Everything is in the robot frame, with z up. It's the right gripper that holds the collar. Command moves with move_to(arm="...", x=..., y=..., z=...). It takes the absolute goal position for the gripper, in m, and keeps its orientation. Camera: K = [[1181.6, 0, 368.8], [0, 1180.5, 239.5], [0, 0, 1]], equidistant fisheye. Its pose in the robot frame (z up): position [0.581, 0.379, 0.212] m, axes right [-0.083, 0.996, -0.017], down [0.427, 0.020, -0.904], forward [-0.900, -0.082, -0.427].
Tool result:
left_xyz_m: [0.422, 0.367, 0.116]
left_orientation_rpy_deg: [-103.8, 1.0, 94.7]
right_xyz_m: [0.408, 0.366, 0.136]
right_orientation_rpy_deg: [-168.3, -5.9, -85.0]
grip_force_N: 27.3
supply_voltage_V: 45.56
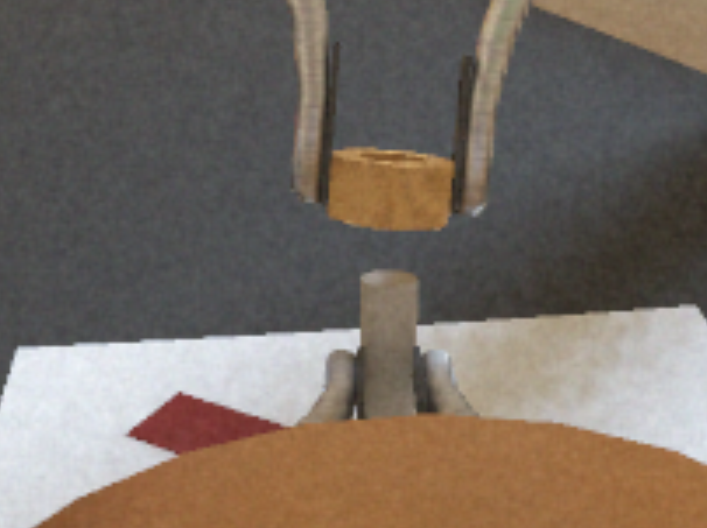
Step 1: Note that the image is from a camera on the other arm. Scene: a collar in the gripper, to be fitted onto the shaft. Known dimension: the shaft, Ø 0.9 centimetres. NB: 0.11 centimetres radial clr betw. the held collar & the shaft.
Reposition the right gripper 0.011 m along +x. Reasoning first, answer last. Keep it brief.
Now at [0.408, 0.366, 0.136]
Move by [0.011, 0.000, 0.000]
x: 0.408 + 0.011 = 0.419
y: 0.366 + 0.000 = 0.366
z: 0.136 + 0.000 = 0.136
Final answer: move_to(arm="right", x=0.419, y=0.366, z=0.136)
